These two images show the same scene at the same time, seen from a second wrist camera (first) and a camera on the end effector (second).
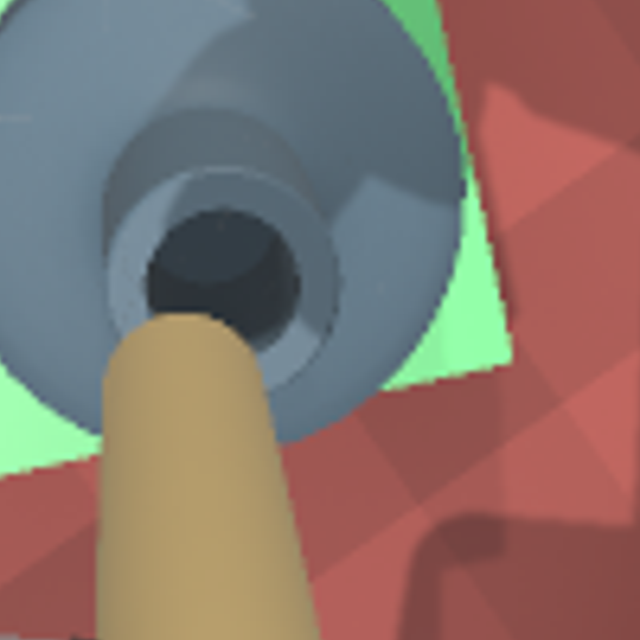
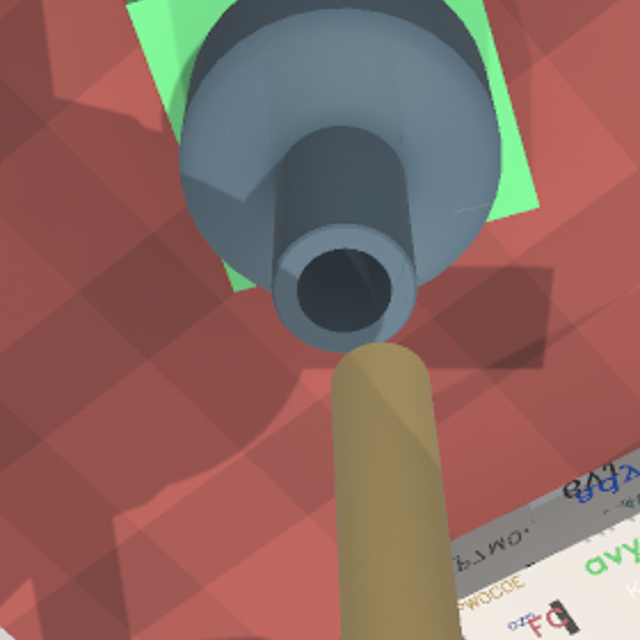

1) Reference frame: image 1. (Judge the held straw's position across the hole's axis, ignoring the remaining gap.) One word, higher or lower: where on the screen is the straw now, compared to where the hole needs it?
lower
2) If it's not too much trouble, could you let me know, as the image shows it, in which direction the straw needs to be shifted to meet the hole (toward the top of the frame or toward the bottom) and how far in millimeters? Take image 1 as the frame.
Toward the top of the frame, 2 mm
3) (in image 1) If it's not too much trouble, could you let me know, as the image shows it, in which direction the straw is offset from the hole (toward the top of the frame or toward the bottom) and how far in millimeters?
Toward the bottom of the frame, 2 mm
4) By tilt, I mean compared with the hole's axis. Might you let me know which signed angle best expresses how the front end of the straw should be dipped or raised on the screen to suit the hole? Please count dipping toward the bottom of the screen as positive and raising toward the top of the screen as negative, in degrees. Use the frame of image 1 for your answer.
-2°
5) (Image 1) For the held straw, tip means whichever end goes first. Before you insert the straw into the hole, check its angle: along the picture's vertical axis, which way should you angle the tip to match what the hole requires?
Up
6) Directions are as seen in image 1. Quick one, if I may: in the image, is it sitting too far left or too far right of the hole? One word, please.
left
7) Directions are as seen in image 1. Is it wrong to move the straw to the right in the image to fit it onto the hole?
No
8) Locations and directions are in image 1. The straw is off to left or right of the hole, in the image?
Left
